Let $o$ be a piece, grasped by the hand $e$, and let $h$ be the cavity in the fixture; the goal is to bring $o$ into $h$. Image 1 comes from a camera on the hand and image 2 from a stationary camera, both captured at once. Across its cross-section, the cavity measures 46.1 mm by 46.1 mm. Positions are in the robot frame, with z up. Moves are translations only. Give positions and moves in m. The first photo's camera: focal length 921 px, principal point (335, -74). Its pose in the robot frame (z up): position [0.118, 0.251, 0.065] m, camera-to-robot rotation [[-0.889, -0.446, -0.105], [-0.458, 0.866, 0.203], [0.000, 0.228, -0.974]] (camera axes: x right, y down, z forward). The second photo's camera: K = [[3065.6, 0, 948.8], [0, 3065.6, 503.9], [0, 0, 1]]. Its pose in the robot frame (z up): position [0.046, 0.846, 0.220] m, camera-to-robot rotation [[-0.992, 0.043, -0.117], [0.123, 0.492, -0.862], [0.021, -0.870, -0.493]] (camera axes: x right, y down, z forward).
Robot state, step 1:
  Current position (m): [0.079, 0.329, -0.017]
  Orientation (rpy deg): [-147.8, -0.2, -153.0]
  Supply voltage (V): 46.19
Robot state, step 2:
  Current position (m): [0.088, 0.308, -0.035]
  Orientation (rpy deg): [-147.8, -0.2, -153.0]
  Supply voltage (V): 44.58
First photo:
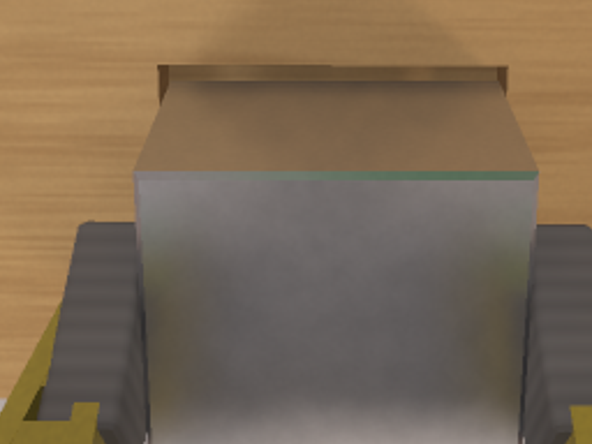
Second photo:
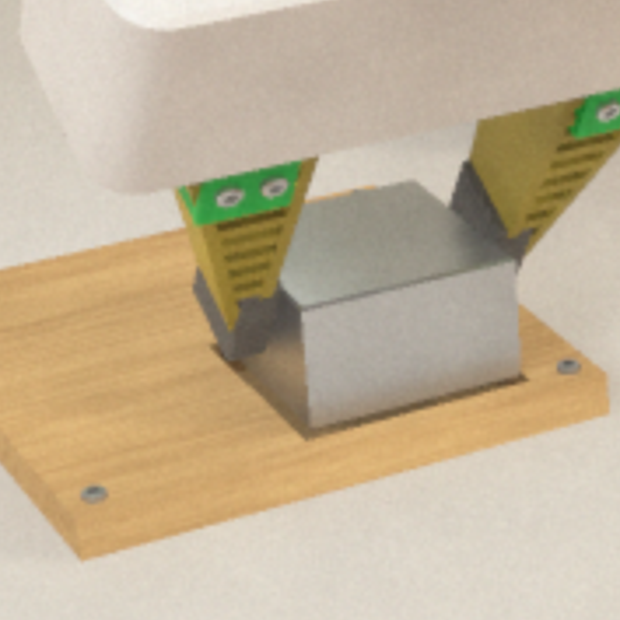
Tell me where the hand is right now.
[0.088, 0.308, -0.035]
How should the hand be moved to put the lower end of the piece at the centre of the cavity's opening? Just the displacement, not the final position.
[0.000, 0.000, 0.000]
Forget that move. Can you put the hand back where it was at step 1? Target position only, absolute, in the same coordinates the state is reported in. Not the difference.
[0.079, 0.329, -0.017]
